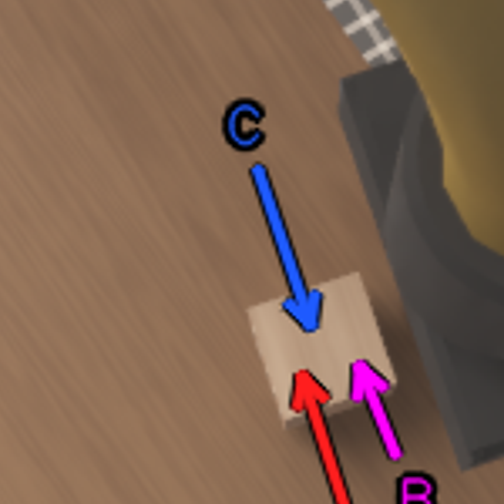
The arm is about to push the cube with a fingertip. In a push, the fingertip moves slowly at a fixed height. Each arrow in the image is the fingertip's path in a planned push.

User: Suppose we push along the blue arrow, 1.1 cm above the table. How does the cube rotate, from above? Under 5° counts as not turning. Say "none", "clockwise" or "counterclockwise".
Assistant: none

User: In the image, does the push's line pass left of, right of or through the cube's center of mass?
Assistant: Through it

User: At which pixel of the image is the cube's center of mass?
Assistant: (321, 353)

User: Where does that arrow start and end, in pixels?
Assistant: From (257, 169) to (310, 324)
